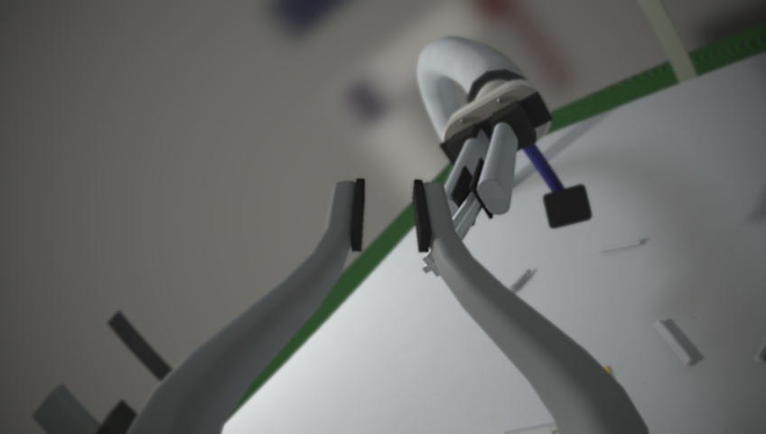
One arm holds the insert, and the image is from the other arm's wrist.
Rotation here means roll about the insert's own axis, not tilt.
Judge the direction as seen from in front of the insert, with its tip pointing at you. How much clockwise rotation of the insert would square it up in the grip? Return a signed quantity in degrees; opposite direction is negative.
10.3
